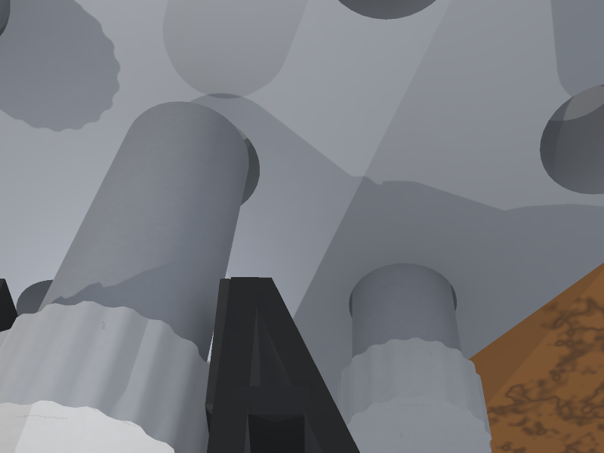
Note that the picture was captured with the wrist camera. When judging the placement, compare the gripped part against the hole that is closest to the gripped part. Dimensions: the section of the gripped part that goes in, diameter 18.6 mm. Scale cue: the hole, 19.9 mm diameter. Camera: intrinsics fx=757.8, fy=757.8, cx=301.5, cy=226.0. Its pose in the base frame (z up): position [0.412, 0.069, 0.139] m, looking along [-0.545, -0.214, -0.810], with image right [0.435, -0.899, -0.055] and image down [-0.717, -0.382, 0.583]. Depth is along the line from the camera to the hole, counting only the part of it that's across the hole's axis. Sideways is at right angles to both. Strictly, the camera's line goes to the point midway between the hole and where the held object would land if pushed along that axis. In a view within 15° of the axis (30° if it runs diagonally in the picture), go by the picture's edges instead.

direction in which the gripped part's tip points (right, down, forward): [0.06, -0.58, 0.81]
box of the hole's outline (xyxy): [140, 112, 259, 215]
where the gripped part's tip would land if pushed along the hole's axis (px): [198, 125]

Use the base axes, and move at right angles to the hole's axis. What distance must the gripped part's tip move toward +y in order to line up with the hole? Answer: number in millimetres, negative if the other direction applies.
-3
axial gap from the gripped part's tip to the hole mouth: 9 mm

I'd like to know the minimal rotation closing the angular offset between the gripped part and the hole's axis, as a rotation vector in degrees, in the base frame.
[0, 0, 0]
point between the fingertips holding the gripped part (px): [123, 322]

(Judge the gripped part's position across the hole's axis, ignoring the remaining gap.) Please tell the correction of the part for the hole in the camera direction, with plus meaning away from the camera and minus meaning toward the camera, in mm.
+7 mm

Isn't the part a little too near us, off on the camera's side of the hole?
Yes
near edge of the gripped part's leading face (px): [203, 108]

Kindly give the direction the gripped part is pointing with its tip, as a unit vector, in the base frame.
[0.00, 0.00, -1.00]
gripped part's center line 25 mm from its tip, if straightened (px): [151, 258]
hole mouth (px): [200, 166]
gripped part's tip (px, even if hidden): [187, 154]
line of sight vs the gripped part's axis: 32 degrees
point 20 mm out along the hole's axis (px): [177, 238]
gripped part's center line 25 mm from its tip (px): [151, 258]
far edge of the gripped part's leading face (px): [173, 197]
